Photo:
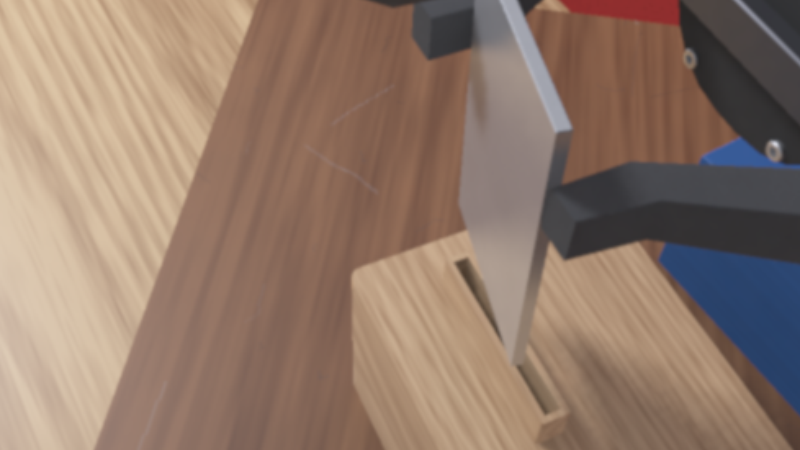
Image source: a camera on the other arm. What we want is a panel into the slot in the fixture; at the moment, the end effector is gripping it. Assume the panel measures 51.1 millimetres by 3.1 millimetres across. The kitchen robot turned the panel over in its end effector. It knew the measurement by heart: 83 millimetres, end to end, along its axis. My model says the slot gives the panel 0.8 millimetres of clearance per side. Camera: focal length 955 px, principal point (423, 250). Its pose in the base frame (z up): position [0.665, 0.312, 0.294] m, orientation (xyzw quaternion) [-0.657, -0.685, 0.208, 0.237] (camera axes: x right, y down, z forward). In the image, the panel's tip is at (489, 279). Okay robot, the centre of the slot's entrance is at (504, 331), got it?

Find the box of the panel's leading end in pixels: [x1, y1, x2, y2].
[458, 202, 523, 366]

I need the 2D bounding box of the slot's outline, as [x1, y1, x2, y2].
[453, 256, 561, 415]

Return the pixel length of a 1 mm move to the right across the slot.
3.7

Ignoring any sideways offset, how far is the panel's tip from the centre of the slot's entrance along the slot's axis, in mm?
19.1 mm

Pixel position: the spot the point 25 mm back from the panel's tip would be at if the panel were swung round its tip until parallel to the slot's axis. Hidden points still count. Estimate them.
(500, 218)

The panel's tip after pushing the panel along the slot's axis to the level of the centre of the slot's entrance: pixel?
(481, 319)

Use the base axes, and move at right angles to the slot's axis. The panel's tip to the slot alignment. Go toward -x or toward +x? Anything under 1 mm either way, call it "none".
+x

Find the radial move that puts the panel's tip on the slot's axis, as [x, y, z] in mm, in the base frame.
[3.5, 6.1, 0.0]

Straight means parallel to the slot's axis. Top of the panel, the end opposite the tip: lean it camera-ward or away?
Away

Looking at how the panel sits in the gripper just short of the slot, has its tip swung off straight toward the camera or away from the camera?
Its tip has swung 2° away from the camera.

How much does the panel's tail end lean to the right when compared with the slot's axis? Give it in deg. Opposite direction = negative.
-2

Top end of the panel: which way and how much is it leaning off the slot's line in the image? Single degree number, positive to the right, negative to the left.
-2°

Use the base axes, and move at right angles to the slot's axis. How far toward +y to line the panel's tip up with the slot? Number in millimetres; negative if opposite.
+6.1

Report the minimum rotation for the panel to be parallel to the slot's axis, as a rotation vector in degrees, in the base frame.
[-2, -1, 0]

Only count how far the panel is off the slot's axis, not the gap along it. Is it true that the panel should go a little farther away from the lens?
No

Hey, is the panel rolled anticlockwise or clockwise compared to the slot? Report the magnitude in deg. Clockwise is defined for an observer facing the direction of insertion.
12 deg clockwise

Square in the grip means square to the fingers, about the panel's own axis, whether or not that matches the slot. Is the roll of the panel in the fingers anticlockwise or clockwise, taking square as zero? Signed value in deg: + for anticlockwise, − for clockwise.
-12
